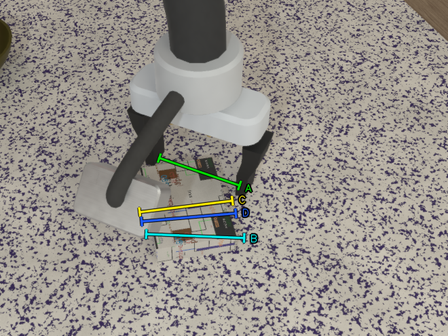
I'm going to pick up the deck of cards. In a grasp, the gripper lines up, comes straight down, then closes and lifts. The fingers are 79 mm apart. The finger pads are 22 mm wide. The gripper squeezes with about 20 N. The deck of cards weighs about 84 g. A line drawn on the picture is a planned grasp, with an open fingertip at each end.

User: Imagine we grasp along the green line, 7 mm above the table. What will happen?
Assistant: It slips out as the fingers close.
